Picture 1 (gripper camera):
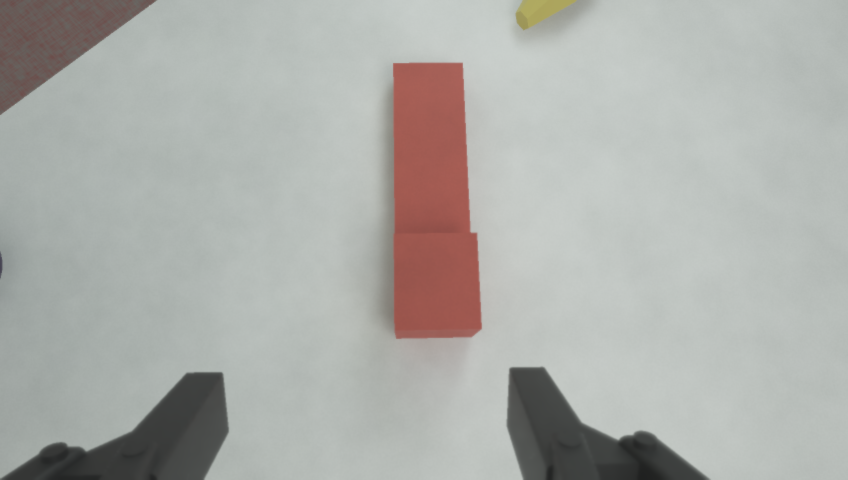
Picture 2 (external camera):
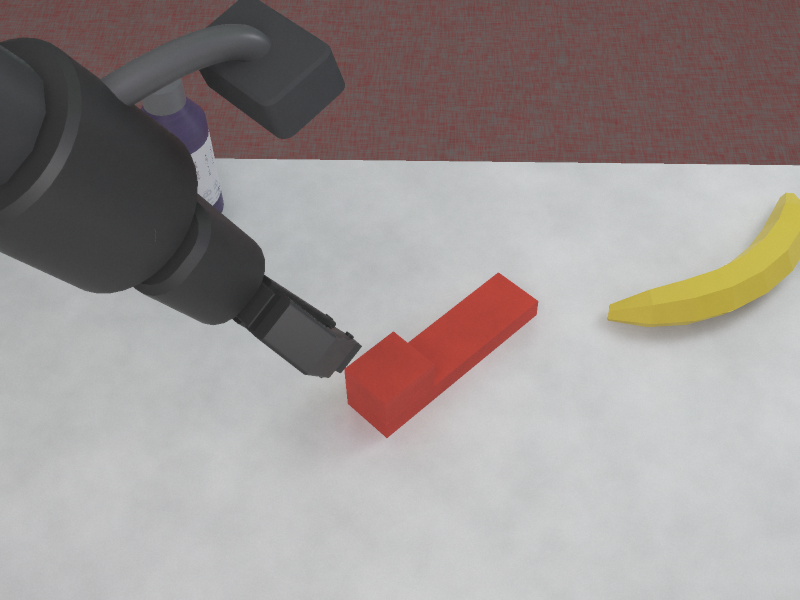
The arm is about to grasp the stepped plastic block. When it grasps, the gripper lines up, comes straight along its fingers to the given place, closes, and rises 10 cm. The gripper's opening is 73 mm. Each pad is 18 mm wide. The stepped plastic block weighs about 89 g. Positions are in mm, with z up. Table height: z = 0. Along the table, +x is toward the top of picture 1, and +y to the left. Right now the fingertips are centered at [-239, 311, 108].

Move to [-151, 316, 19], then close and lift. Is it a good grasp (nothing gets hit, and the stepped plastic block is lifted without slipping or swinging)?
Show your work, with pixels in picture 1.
Open fingertips: [294, 197] and [453, 196]
Their height above the table: 19 mm
Way in: a finger hits the stepped plastic block at [477, 232].
Answer: No
